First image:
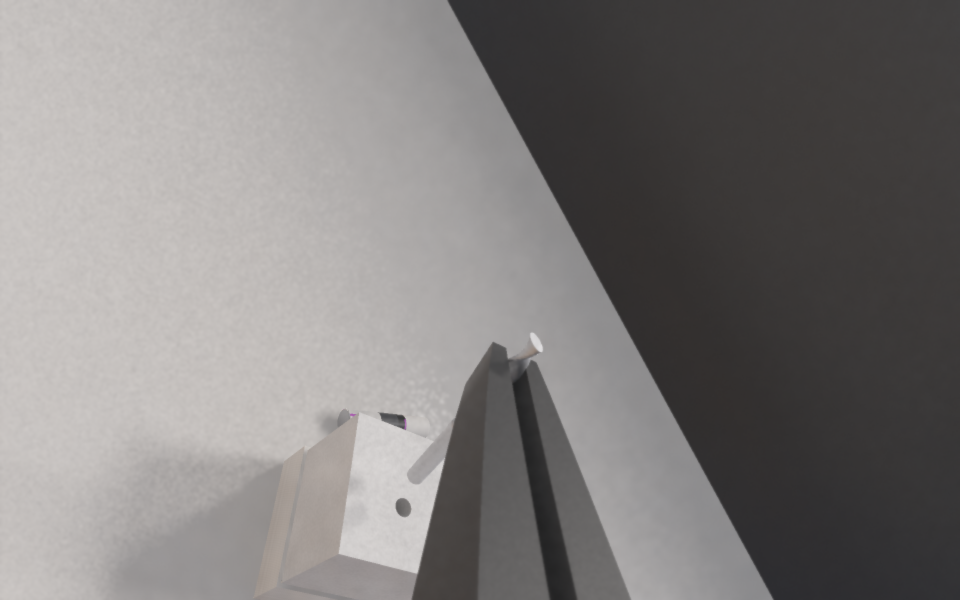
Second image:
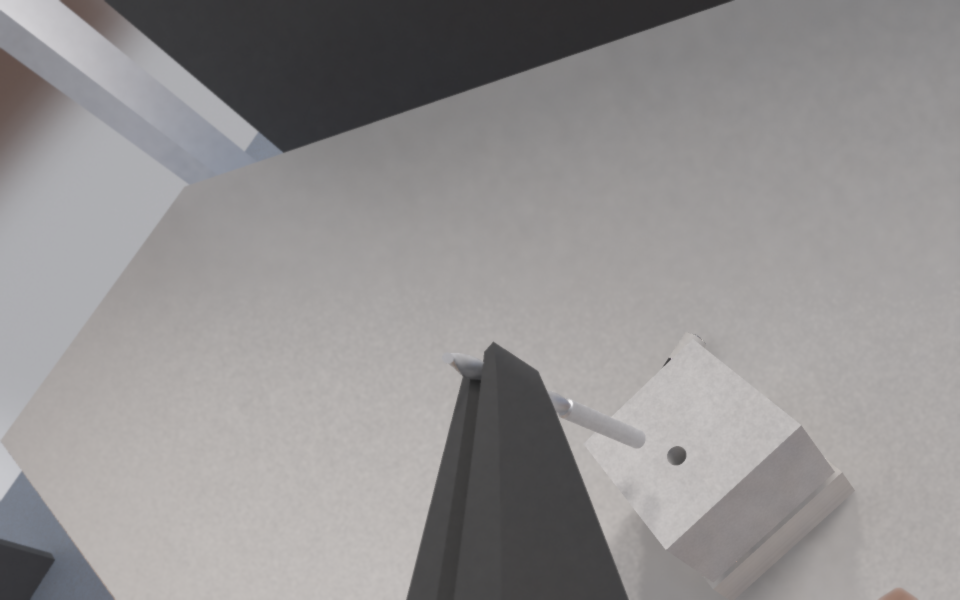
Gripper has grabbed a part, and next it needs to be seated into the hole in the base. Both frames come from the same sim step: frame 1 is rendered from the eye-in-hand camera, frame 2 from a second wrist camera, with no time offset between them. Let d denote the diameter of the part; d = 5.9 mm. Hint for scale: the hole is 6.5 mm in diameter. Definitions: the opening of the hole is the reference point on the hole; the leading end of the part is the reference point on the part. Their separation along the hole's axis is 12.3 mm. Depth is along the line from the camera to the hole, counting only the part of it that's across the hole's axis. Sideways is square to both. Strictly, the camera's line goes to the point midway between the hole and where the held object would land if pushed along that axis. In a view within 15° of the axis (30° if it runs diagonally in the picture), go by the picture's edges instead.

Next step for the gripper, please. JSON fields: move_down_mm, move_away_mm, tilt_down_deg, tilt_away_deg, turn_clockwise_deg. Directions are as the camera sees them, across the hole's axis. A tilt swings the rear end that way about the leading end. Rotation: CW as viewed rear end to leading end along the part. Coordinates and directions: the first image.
{"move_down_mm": 6.9, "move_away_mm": 0.5, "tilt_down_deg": 10, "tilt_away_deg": 8, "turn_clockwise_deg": 0}
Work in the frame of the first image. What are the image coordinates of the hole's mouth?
(403, 507)
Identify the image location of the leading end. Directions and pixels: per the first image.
(414, 476)
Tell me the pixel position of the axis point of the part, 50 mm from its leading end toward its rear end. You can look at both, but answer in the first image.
(487, 396)
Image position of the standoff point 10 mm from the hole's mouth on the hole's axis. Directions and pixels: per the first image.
(421, 498)
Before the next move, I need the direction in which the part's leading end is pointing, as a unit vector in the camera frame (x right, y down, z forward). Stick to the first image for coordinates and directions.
[-0.46, 0.62, 0.63]
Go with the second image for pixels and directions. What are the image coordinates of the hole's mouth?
(676, 455)
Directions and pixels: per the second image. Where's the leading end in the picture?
(639, 439)
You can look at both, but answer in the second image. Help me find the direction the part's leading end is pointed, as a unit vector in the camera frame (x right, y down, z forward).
[0.76, 0.39, 0.52]
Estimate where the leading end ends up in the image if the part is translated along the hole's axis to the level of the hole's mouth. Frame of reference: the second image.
(656, 454)
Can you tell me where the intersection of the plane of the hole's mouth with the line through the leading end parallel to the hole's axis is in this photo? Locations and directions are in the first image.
(393, 489)
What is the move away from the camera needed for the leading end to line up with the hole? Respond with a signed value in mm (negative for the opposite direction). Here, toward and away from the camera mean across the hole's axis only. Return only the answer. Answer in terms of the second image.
-5.5
